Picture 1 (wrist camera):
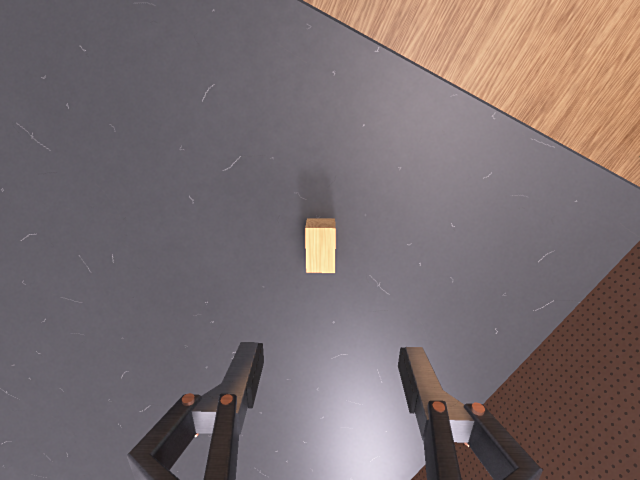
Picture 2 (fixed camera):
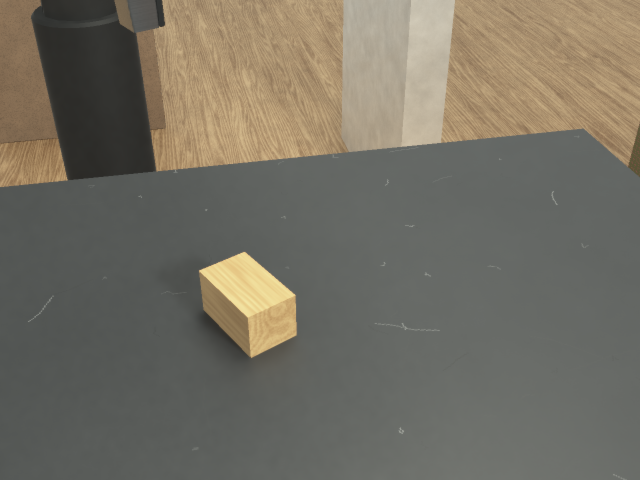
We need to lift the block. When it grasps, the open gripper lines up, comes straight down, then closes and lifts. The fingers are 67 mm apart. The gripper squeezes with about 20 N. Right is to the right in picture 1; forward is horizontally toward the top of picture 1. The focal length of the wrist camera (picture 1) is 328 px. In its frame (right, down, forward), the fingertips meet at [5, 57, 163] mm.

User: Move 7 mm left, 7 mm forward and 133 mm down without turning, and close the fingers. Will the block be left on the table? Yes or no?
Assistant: No

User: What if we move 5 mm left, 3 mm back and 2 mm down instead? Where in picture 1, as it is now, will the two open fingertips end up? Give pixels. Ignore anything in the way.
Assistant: [255, 354] and [387, 358]

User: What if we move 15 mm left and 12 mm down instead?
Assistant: [239, 336] and [365, 339]

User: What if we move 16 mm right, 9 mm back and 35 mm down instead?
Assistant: [300, 323] and [412, 326]

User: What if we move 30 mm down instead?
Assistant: [273, 315] and [388, 318]
